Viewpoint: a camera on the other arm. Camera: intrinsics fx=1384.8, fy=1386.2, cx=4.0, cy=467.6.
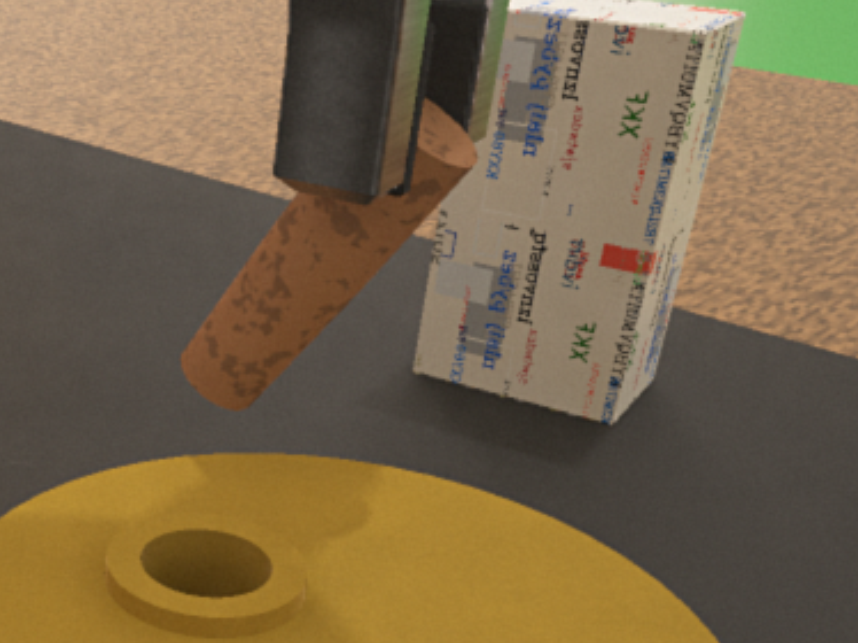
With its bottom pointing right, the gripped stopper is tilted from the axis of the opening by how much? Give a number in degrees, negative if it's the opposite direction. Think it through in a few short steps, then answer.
Bottom at (217, 377)
30 mm back along its center line: (349, 218)
If it were straight, that would be at (237, 163)
The difference has a component of 115.5 px right
At about 8.03 px/mm, that's 115.5 / 8.03 = 14.4 mm
Its back end leans asin(14.4 / 30) = 29° that way, so its bottom points left
Answer: -29
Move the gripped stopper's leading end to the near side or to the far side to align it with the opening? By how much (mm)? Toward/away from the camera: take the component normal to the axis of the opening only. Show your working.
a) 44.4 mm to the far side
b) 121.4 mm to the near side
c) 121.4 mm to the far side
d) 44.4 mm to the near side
Bottom at (217, 377), opening at (206, 562)
Gap along the axis ≈ 3.3 mm
Pushed straight in, it lands at (215, 399)
Its miss has a component of 161.0 px to the far side
Scale that way ≈ 3.63 px/mm
Offset = 161.0 / 3.63 = 44.4 mm
Answer: d
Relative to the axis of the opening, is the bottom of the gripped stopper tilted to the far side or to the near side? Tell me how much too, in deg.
14° to the far side
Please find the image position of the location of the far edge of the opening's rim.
(209, 529)
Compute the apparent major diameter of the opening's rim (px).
133
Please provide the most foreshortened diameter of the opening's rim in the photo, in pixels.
67
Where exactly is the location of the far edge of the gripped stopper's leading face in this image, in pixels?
(223, 355)
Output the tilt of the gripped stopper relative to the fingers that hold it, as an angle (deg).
31
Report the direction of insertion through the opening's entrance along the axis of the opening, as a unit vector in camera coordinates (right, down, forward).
[-0.02, 0.89, 0.46]
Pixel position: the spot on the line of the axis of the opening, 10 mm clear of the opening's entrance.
(213, 482)
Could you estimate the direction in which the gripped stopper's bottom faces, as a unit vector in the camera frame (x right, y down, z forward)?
[-0.45, 0.62, 0.64]
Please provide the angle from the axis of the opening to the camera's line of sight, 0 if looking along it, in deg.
59
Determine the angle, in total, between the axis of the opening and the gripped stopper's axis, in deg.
31
